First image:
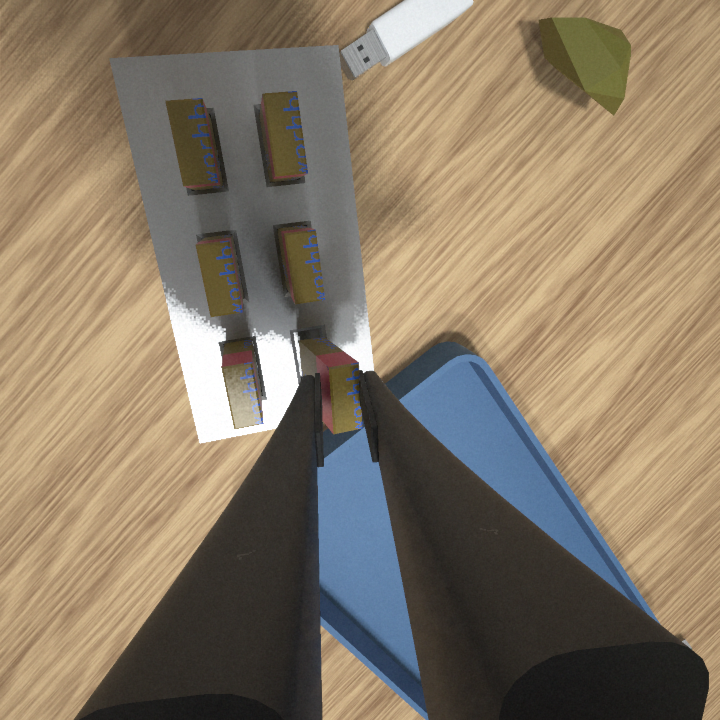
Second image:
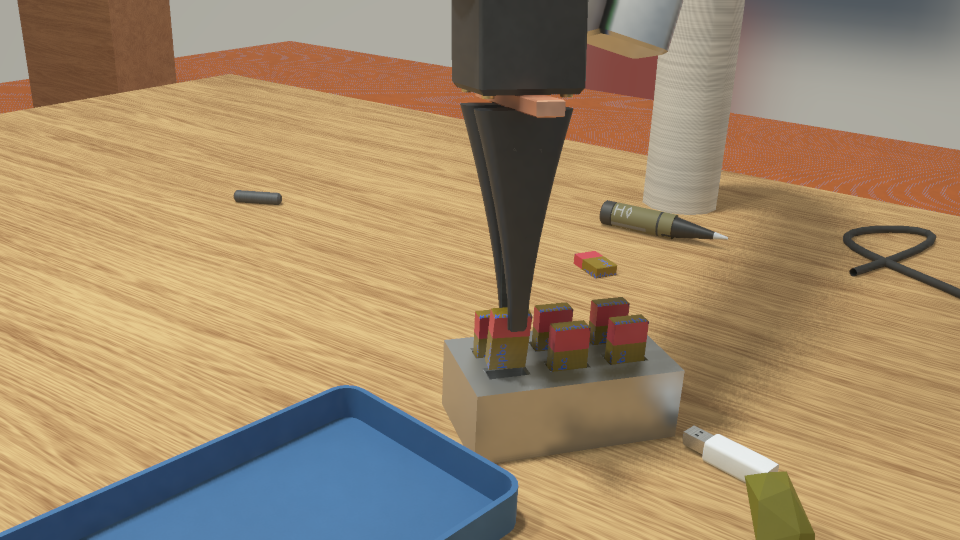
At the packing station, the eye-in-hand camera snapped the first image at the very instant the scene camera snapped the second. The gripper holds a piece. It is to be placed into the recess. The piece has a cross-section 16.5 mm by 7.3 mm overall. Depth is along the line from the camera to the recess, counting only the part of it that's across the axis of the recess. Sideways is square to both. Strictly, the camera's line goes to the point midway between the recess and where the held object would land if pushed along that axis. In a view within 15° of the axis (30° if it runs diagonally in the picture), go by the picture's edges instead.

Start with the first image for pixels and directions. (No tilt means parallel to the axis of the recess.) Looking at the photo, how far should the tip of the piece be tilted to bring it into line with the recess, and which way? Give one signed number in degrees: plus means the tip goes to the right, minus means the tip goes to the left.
9°
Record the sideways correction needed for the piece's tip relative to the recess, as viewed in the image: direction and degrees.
Right, 9°
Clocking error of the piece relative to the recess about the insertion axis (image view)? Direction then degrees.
CW 4 deg
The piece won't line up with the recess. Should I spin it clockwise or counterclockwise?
Spin it 4° counterclockwise.
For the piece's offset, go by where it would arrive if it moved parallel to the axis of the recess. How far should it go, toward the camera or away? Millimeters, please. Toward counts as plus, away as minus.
+0.8 mm
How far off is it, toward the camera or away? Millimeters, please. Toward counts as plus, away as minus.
-0.8 mm
